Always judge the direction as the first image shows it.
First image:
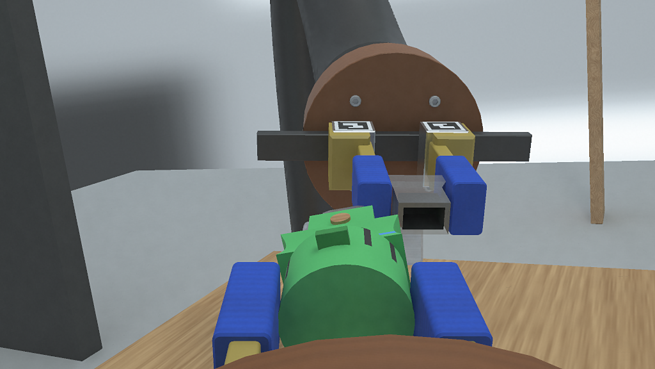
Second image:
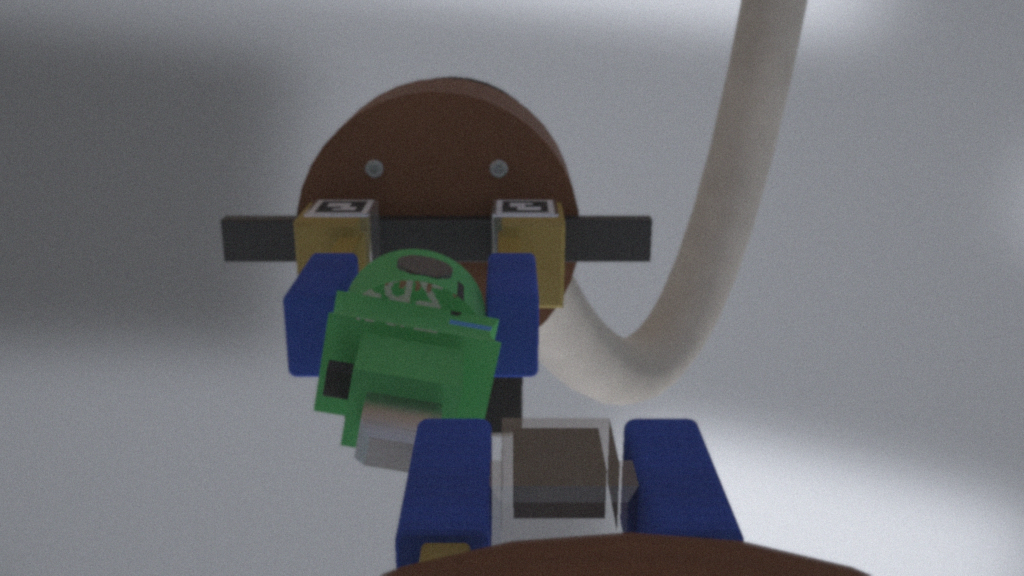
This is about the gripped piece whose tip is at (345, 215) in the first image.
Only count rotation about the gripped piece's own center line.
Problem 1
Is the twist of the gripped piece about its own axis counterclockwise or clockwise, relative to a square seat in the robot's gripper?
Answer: counterclockwise
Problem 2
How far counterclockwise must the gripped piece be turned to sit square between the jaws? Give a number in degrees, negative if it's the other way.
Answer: -12
